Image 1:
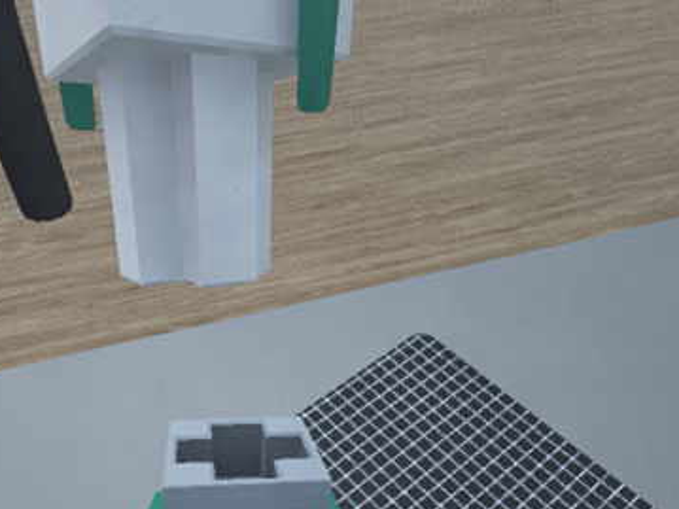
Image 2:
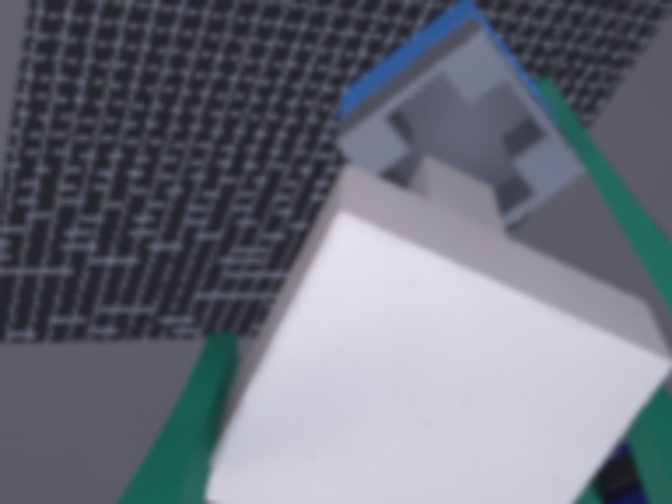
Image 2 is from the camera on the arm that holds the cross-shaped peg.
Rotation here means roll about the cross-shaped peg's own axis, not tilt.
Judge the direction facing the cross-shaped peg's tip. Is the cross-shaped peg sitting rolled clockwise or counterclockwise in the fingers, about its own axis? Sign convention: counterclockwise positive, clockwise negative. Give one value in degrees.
29.2

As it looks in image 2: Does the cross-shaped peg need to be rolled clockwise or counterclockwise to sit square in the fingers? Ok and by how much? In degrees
29.2 deg counterclockwise

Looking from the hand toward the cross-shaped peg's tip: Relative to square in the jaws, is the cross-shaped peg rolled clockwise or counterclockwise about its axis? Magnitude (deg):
29.2 deg clockwise
